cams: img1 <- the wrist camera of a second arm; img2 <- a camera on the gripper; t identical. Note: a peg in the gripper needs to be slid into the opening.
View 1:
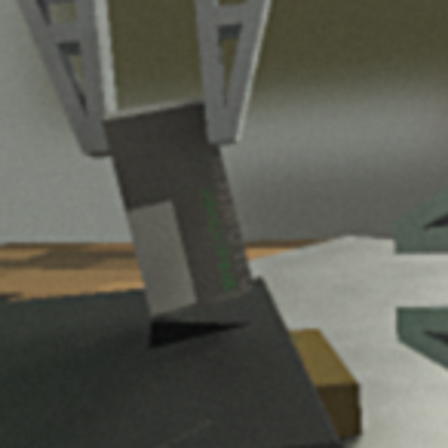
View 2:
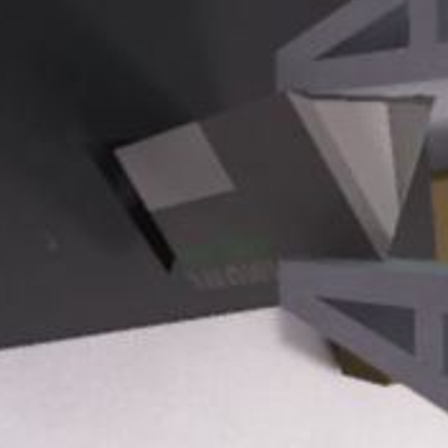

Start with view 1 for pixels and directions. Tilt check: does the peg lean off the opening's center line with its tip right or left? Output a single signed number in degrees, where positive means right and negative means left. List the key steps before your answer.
Tip at [192, 307]
30 mm back along its center line: [142, 111]
If it were straight, that would be at [173, 104]
The difference has a component of 30.9 px left
At about 6.89 px/mm, that's 30.9 / 6.89 = 4.5 mm
Its tail end leans asin(4.5 / 30) = 9° that way, so its tip points right
=> +9
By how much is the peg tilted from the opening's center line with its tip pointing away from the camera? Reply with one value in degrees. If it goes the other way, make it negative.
-8
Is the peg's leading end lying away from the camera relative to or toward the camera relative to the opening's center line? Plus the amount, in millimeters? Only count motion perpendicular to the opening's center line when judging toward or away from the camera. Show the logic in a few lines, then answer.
View 1: tip at [192, 307], opening at [183, 330]
View 2: tip at [182, 198], opening at [160, 183]
Let g be the gap along the axis, d the offset away from view 1's camera, and s the offset to the right in view 1
s ≈ 1.7 mm
In view 1 it looks 3.3 mm out along the axis: 0.97 g + 0.25 d = 3.3
In view 2 it looks 2.3 mm out along the axis: 0.44 g + 0.89 d + 0.12 s = 2.3
Solving: g = 3.2 mm, d = 0.8 mm
=> away, 0.8 mm
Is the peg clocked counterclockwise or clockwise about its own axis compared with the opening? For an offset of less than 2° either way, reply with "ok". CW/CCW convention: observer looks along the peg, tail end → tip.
clockwise
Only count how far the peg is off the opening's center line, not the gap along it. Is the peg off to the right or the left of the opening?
It's off to the right.
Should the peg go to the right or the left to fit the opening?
It should go to the left.
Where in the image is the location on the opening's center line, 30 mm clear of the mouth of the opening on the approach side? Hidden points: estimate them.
[163, 128]
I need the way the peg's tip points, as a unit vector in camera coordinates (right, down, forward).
[0.24, 0.97, 0.05]
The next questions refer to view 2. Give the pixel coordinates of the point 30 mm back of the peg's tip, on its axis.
[378, 147]
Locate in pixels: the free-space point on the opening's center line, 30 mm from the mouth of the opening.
[315, 186]
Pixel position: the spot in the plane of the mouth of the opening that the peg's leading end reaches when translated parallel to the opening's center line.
[168, 197]
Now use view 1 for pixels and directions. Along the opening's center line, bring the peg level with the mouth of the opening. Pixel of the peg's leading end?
[194, 328]
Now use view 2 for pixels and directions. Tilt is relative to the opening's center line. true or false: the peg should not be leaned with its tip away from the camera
false
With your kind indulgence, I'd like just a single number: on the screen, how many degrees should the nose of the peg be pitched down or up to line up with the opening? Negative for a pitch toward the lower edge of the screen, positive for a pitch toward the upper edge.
+10°
